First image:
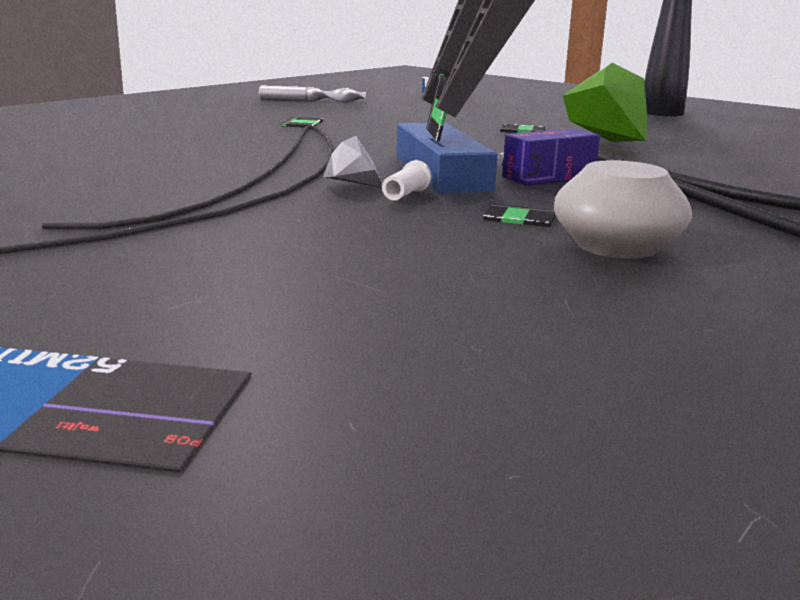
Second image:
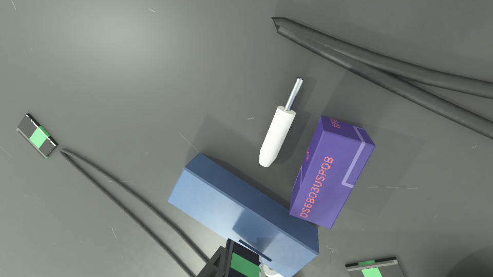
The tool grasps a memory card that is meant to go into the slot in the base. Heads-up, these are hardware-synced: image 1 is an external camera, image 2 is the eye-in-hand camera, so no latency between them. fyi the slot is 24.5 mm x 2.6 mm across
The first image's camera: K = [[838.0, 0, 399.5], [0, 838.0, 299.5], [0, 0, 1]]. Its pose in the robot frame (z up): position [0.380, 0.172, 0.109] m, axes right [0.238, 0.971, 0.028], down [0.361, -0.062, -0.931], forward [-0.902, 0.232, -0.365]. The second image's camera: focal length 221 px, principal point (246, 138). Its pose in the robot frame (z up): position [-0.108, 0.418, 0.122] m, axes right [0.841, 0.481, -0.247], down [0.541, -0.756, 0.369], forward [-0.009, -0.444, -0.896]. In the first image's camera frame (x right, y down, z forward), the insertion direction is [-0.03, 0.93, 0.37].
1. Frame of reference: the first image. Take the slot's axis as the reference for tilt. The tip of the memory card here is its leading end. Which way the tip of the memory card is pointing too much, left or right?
It points too much to the left.
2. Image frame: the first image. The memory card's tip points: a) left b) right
a
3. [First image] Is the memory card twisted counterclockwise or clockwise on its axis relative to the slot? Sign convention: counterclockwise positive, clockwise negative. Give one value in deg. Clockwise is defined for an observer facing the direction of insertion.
-1
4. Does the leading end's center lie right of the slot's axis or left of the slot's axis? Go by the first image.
Left
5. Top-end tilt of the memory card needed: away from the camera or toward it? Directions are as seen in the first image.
The top end needs tilting 3° away from the camera.
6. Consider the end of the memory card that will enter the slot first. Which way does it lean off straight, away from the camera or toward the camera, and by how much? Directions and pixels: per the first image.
Away from the camera, 3°
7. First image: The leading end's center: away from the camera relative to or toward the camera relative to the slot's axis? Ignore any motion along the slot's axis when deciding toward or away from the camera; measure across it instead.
Away
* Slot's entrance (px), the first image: (436, 142)
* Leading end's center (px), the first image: (432, 135)
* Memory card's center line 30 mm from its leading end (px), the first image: (445, 82)
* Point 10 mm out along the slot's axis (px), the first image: (437, 124)
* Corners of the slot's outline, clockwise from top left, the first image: (428, 138), (432, 138), (445, 146), (440, 147)
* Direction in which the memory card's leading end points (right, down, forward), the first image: [-0.22, 0.88, 0.41]
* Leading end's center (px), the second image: (244, 248)
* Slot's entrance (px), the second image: (255, 250)
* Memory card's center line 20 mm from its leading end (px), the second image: (241, 276)
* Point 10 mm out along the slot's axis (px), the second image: (251, 264)
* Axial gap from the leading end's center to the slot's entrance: 2.7 mm
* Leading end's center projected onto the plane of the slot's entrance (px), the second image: (245, 244)
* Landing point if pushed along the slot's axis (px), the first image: (432, 140)
